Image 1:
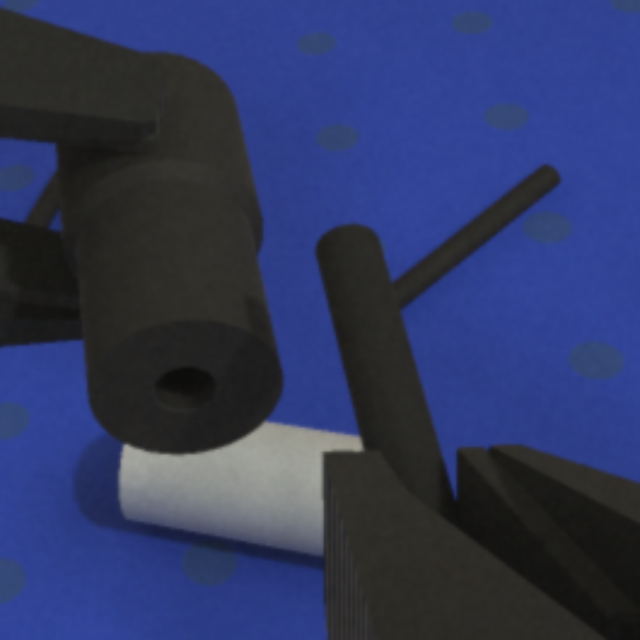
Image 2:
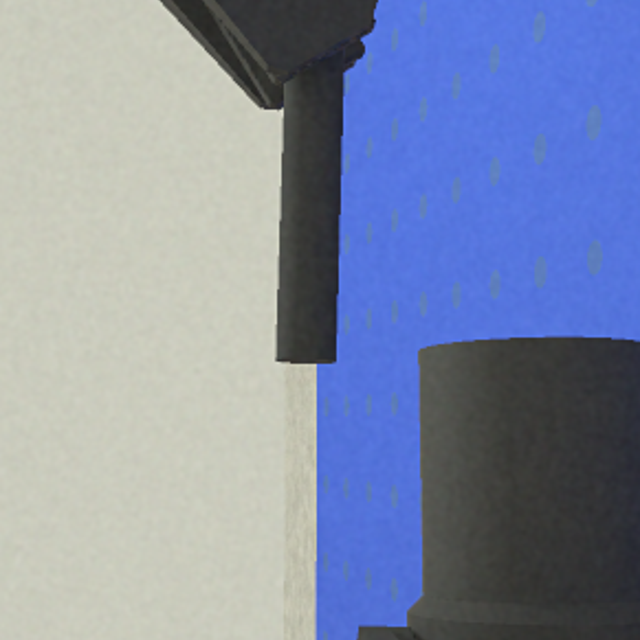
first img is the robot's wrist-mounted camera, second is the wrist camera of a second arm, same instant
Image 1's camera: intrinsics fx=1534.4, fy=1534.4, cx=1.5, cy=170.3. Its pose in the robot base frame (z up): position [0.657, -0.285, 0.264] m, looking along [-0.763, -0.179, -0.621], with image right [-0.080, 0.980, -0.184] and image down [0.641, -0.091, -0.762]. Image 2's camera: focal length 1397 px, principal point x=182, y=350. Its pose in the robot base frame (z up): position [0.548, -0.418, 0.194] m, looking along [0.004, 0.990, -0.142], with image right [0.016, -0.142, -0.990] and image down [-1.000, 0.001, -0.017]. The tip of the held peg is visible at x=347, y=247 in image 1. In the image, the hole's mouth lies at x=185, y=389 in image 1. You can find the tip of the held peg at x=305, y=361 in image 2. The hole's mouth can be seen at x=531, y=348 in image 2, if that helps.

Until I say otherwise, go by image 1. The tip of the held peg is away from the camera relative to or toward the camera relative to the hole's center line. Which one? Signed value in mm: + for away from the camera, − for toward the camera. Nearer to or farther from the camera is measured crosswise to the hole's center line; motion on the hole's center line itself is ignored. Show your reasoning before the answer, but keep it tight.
Image 1: leading end at x=347, y=247, hole at x=185, y=389
Image 2: leading end at x=305, y=361, hole at x=531, y=348
Let g be the gap along the axis, d the offset away from image 1's camera, and s the offset to the right in image 1
s ≈ 18.5 mm
In image 1 it looks -11.3 mm out along the axis: 0.74 g + 0.67 d - 0.05 s = -11.3
In image 2 it looks -0.7 mm out along the axis: 1.0 g - 0.04 d - 0.09 s = -0.7
Solving: g = 0.3 mm, d = -15.9 mm
So: -15.9

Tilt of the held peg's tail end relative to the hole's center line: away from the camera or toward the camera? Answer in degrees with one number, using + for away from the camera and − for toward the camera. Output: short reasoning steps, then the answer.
Leading end at x=347, y=247
20 mm back along its center line: x=390, y=409
If it were straight, that would be at x=392, y=403
The difference has a component of 6.2 px away from the camera
At about 7.79 px/mm, that's 6.2 / 7.79 = 0.8 mm
Its tail end leans asin(0.8 / 20) = 2° that way, so its leading end points toward the camera
So: 2

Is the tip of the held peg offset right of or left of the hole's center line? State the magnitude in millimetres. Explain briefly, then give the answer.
Leading end at x=347, y=247, hole at x=185, y=389
Gap along the axis ≈ 0.3 mm
Pushed straight in, it lands at x=346, y=245
Its miss has a component of 187.6 px right
Scale that way ≈ 10.14 px/mm
Offset = 187.6 / 10.14 = 18.5 mm
So: right, 18.5 mm
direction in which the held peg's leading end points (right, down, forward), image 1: [-0.02, -0.66, 0.75]
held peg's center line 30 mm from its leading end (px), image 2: x=314, y=74
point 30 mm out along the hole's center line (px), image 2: x=522, y=29
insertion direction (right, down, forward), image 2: [0.00, 0.99, -0.10]
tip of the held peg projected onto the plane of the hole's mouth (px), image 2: x=305, y=364

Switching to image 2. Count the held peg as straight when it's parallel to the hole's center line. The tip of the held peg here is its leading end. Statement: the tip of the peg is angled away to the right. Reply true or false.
false
